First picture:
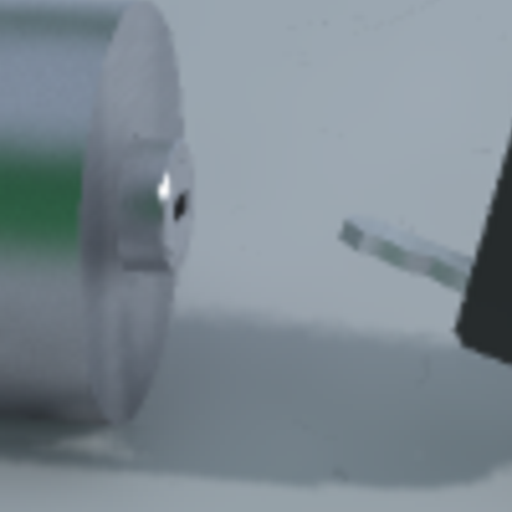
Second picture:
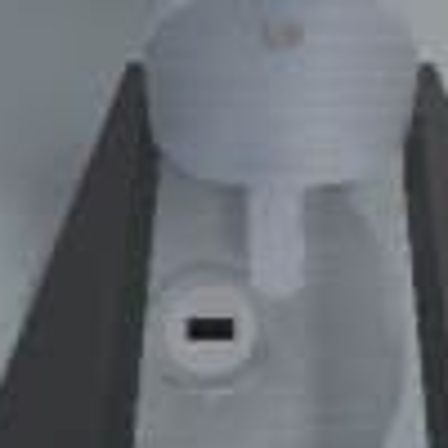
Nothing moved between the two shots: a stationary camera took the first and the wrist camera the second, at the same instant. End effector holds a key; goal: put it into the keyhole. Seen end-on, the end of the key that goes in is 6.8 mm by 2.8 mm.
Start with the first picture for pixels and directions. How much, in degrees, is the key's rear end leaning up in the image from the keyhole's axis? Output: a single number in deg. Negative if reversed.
-19
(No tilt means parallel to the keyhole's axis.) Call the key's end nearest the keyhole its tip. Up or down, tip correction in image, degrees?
Down 19°
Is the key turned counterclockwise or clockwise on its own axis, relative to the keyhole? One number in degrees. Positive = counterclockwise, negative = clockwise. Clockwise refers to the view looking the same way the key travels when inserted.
0
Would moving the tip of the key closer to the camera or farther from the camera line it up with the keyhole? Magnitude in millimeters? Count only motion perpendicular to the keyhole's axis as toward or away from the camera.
Farther, 9.5 mm
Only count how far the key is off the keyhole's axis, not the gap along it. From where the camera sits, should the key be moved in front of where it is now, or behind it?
behind
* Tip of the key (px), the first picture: [343, 226]
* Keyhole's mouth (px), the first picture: [179, 207]
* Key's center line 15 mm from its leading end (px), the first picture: [452, 270]
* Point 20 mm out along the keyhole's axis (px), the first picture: [328, 216]
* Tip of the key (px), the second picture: [278, 288]
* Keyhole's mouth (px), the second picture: [210, 328]
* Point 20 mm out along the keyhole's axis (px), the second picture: [203, 284]
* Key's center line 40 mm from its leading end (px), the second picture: [281, 44]
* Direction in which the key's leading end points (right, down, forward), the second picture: [-0.01, 0.78, 0.63]
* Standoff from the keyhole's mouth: 24.0 mm
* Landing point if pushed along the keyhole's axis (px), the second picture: [278, 341]
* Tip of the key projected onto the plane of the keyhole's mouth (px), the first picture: [162, 214]
